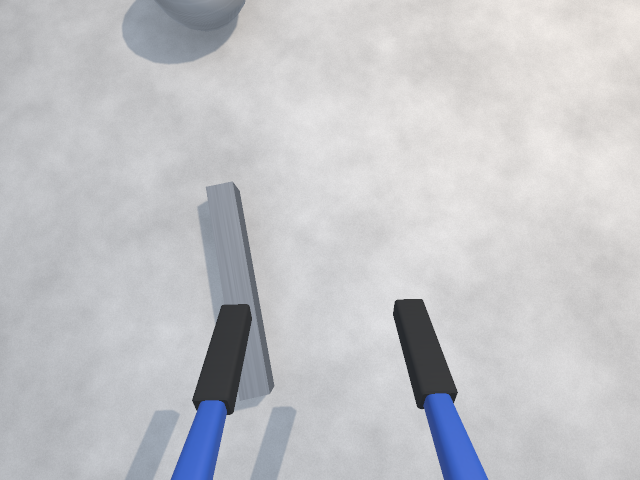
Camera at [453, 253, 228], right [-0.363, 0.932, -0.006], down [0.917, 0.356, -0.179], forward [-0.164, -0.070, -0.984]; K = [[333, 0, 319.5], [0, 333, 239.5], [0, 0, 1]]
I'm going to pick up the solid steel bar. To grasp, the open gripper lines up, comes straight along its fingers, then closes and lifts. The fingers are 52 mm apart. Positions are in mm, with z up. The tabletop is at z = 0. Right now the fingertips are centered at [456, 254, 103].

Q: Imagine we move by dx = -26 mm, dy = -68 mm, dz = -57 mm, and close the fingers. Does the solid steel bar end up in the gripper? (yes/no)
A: no

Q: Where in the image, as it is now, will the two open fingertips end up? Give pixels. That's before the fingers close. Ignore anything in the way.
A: [180, 219] and [272, 216]

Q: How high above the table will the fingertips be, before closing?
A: 46 mm
